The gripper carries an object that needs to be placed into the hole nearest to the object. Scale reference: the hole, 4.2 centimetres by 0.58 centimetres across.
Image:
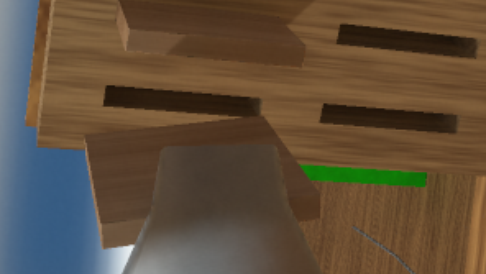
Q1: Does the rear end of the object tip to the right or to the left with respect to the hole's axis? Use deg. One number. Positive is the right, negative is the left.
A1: 1
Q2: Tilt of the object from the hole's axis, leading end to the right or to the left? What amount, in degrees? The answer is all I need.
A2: Left, 1 degree
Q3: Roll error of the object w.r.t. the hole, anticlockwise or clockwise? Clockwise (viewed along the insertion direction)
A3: Anticlockwise
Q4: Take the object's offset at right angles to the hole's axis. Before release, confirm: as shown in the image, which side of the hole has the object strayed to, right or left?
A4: Left
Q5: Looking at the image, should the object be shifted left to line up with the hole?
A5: No
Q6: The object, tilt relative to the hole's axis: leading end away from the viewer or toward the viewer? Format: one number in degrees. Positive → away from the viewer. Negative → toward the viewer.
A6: 0
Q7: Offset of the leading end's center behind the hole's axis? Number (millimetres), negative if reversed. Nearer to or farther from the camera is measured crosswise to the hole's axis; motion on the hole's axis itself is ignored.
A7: -4
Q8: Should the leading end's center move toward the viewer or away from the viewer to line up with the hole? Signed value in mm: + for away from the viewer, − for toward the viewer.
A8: 4
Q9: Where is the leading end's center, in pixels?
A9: (176, 135)
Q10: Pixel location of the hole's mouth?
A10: (184, 102)
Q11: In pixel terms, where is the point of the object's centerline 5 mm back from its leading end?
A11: (180, 144)
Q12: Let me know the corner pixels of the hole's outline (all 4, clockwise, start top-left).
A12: (105, 84), (263, 98), (259, 118), (102, 106)
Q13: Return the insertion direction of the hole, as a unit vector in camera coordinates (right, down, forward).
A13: [-0.21, -0.29, 0.93]
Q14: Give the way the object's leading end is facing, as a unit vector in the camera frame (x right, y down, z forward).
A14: [-0.23, -0.27, 0.93]
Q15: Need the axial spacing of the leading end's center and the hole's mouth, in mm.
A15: 25 mm
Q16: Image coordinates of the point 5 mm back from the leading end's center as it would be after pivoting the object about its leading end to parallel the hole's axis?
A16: (179, 144)
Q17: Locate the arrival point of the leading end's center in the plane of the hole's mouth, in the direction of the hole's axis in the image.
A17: (161, 95)
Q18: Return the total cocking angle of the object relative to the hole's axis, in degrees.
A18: 2 degrees
